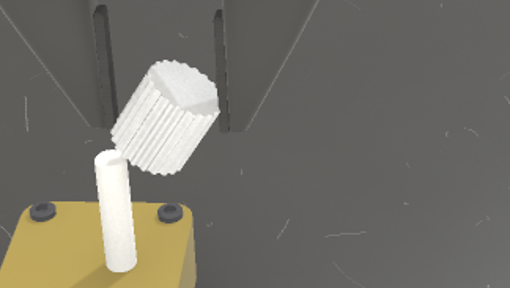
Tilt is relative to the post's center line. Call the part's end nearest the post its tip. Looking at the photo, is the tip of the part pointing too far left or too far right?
It's pointing too far left.
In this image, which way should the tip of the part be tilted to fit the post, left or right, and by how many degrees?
Right, 30 degrees
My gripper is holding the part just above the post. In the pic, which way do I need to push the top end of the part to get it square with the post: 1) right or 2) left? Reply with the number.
2
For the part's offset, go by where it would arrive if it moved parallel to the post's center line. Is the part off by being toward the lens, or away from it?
Toward the lens, 4 mm.
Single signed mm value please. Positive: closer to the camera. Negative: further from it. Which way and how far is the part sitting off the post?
4
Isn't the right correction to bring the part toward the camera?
No
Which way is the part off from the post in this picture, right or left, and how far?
Right, 8 mm
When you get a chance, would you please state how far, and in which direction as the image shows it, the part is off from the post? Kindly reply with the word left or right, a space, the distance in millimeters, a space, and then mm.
right 8 mm
